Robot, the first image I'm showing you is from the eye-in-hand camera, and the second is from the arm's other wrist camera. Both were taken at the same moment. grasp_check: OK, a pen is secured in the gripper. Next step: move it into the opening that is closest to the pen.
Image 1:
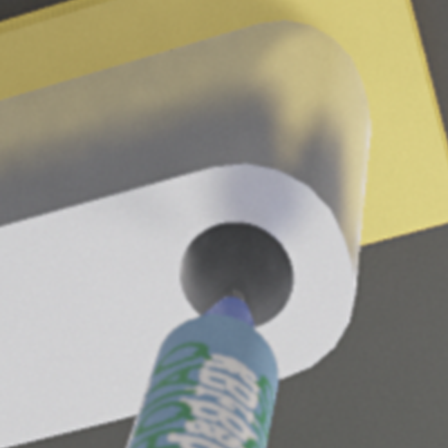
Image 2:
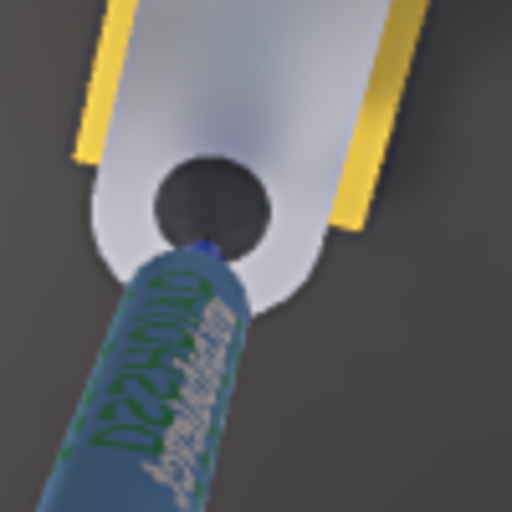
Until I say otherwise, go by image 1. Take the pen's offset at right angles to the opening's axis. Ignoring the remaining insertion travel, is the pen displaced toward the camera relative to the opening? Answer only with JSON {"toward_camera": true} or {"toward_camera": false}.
{"toward_camera": true}
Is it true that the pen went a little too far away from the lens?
No
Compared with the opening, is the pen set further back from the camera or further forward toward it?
Further forward
